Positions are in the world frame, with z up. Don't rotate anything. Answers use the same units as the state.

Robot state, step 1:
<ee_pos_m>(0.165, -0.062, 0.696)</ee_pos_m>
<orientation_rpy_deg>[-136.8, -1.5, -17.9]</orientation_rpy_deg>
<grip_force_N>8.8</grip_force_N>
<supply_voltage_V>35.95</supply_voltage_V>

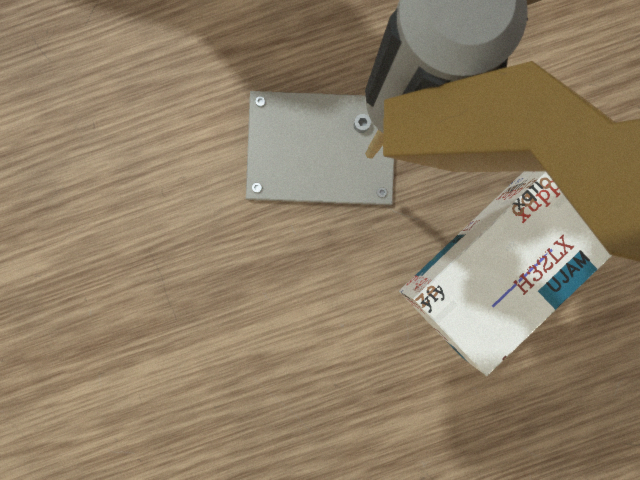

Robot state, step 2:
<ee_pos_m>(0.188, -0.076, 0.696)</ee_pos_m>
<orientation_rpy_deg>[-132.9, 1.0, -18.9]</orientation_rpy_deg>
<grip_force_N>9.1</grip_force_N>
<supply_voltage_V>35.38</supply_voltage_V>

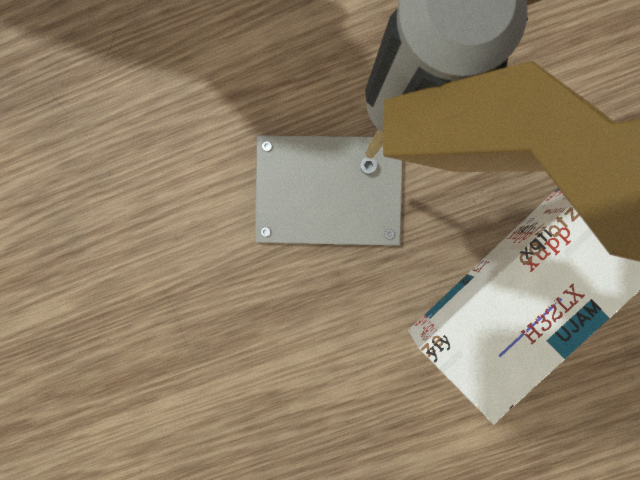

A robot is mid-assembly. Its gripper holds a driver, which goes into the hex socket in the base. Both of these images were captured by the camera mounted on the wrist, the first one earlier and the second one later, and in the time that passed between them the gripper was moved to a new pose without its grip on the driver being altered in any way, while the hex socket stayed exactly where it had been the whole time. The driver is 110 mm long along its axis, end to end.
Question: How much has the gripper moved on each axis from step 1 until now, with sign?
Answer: (0.023, -0.014, 0.000)
